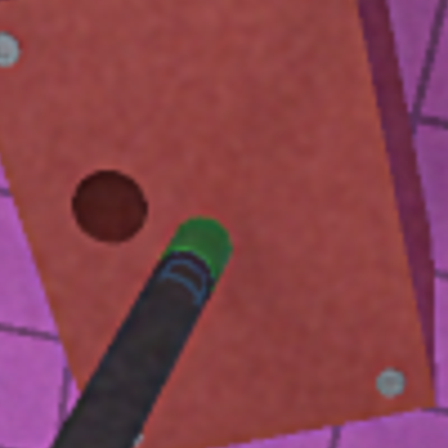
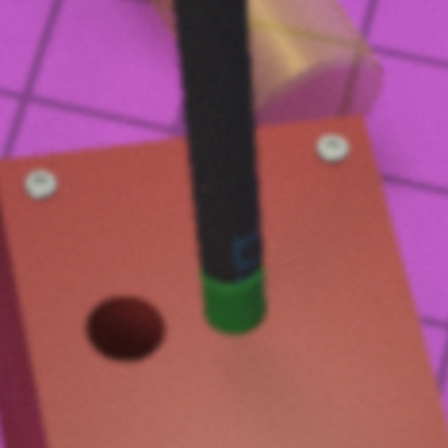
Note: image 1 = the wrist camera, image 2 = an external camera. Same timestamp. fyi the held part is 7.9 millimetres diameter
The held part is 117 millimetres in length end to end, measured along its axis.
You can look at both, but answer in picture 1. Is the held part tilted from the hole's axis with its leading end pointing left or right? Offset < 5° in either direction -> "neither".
Right
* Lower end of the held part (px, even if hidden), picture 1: [204, 242]
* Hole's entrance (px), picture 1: [109, 207]
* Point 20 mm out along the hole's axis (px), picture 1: [89, 272]
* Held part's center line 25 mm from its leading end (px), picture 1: [158, 326]
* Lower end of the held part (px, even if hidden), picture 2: [235, 314]
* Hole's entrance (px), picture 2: [125, 328]
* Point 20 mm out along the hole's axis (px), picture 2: [134, 236]
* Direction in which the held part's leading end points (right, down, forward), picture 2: [0.12, 0.45, 0.88]
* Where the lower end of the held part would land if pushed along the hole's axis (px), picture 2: [230, 346]
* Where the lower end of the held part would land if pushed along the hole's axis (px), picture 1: [209, 219]
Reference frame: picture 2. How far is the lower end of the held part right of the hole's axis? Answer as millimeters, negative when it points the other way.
13
